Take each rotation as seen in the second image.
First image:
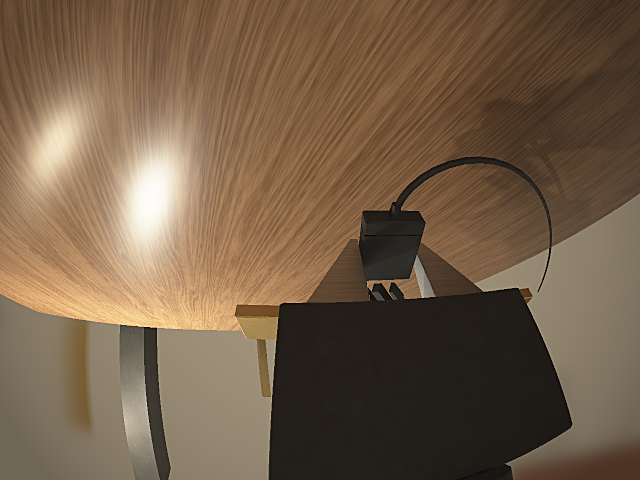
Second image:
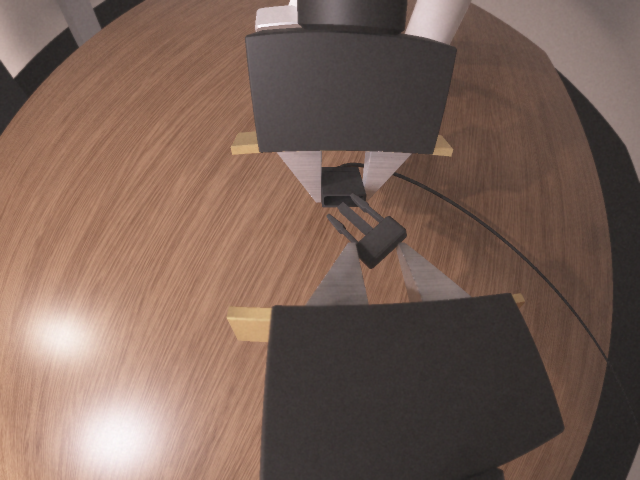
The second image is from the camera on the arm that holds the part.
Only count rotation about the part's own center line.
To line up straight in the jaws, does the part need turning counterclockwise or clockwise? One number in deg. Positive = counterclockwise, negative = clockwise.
-27
